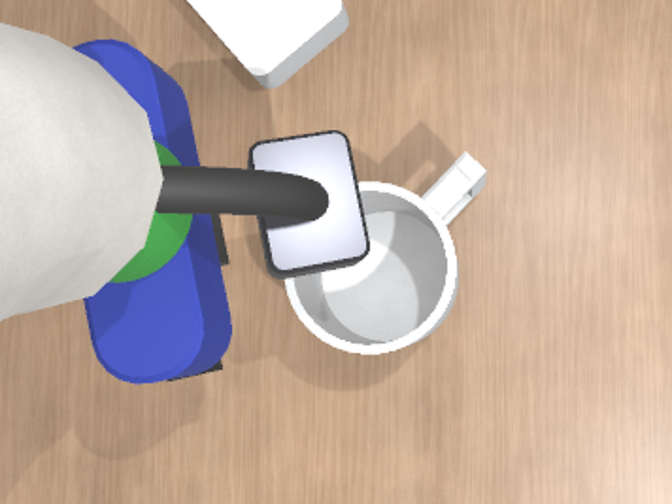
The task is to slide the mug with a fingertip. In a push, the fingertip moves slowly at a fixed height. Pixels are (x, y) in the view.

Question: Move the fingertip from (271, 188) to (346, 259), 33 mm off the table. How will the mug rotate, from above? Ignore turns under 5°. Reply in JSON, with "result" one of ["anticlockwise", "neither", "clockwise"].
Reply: {"result": "anticlockwise"}
